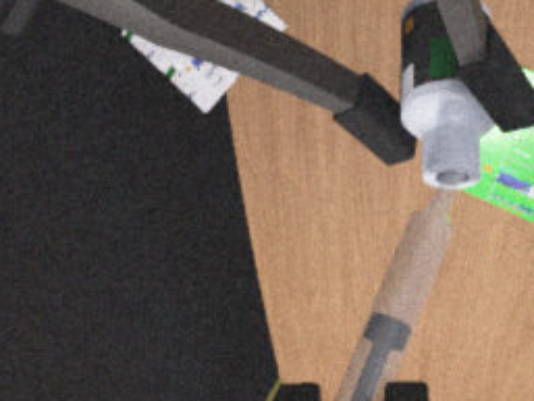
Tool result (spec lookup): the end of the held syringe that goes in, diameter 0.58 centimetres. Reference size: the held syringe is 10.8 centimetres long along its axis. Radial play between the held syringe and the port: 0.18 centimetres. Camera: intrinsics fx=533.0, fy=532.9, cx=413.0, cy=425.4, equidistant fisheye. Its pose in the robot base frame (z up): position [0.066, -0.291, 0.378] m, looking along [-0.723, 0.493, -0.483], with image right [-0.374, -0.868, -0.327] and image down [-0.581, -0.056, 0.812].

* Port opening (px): [452, 177]
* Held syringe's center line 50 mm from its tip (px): [381, 346]
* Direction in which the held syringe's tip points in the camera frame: [0.36, -0.93, 0.03]
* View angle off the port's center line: 64°
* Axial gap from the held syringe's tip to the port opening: 0.10 cm
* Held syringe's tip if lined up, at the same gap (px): [452, 181]
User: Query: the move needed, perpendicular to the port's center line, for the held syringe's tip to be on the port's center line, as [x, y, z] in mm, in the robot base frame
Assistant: [-1.4, 0.6, -1.0]
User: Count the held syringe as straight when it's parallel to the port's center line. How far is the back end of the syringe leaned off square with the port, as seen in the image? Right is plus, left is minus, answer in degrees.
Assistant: -21°
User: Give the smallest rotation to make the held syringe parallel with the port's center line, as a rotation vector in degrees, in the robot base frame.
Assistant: [14, -13, 10]
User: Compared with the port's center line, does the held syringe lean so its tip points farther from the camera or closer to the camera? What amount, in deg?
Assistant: Farther, 5°
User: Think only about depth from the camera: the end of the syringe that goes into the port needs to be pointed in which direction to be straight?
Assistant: Toward the camera
